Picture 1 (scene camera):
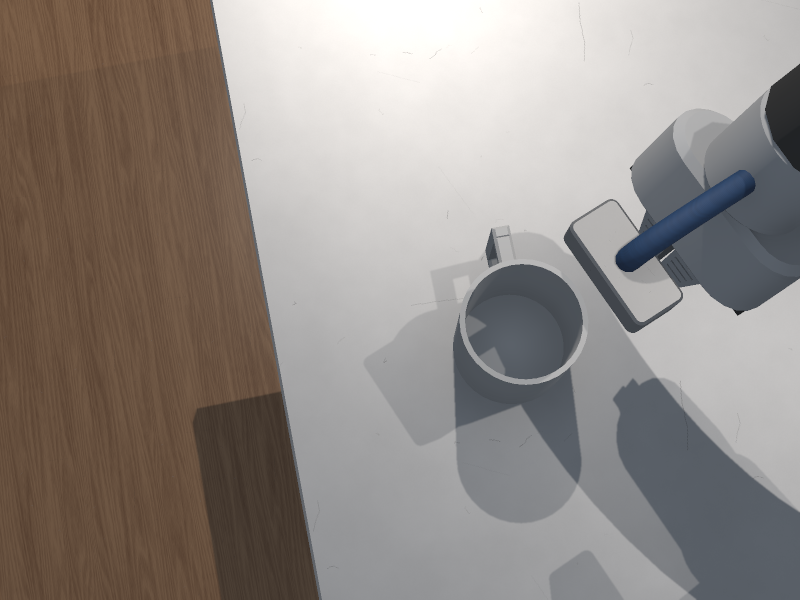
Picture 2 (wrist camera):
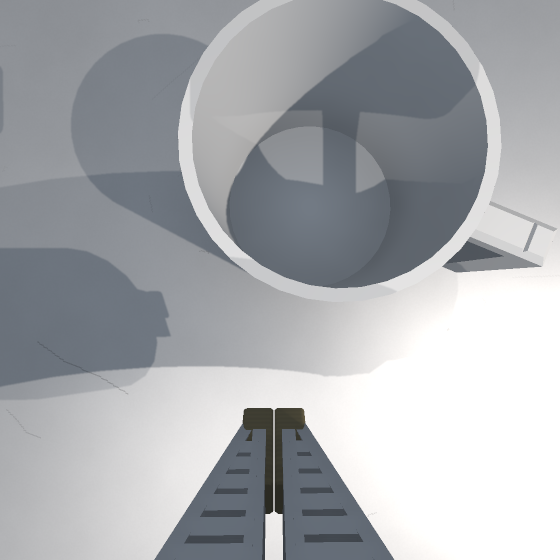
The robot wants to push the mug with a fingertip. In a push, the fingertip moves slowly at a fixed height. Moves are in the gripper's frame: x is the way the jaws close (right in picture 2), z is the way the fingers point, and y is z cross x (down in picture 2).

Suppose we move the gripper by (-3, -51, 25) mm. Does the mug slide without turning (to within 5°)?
No

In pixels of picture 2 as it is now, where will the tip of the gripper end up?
(263, 224)

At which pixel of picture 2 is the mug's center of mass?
(332, 194)

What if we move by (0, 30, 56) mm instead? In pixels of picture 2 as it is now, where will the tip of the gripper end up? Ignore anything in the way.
(273, 378)

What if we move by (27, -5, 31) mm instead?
(351, 344)
